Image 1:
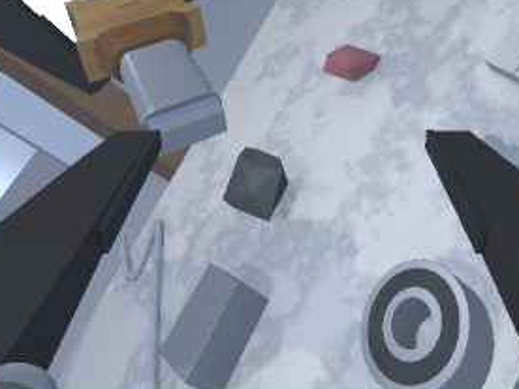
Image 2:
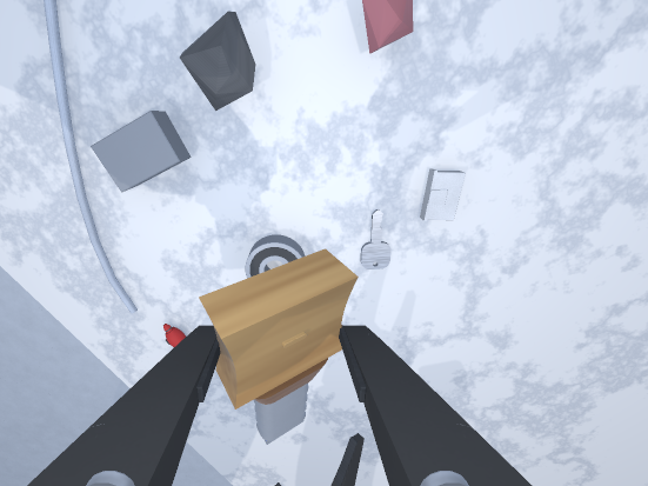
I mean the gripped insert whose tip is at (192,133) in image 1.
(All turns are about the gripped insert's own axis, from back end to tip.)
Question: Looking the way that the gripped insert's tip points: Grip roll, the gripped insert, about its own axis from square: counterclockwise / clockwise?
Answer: counterclockwise
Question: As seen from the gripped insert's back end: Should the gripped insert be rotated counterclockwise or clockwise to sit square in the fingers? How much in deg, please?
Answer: clockwise, 31 deg
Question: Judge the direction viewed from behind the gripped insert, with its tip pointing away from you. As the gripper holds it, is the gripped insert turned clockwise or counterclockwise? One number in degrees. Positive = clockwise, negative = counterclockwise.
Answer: -31
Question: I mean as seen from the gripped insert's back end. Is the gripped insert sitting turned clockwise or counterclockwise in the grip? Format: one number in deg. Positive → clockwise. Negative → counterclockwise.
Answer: -31
